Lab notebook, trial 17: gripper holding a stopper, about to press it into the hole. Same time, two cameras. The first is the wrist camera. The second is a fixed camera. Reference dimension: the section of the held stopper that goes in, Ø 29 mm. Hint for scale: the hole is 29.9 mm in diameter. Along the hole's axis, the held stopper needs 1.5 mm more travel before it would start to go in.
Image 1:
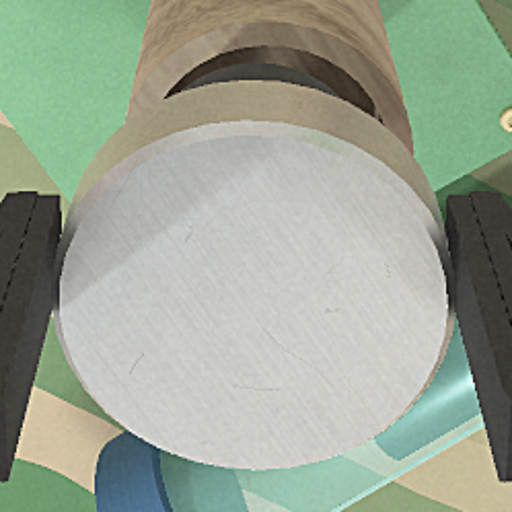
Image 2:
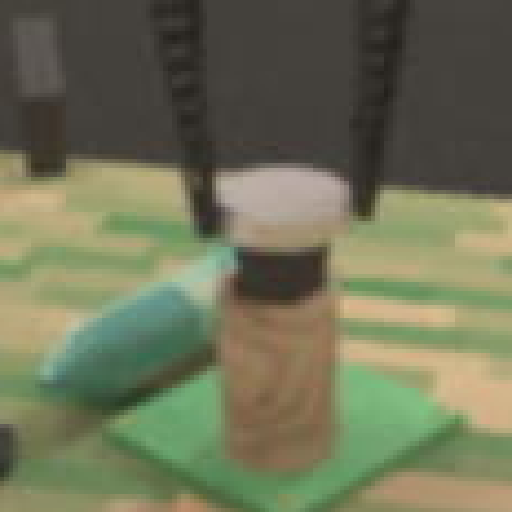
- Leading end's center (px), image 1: [258, 160]
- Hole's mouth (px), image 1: [267, 157]
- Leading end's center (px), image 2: [282, 277]
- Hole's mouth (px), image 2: [278, 281]
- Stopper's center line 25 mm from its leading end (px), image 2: [282, 198]
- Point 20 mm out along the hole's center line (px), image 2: [277, 219]
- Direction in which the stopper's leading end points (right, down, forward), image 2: [-0.04, 0.95, 0.31]
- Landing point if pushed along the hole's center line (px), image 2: [282, 281]
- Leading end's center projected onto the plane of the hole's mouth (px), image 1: [258, 154]

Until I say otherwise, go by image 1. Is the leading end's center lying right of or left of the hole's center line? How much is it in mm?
Left, 1 mm

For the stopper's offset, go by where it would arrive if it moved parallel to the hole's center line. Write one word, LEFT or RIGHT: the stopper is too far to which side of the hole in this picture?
LEFT

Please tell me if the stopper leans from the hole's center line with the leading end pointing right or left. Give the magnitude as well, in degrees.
Right, 1 deg

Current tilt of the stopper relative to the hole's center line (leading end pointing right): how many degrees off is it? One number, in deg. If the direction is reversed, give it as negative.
1
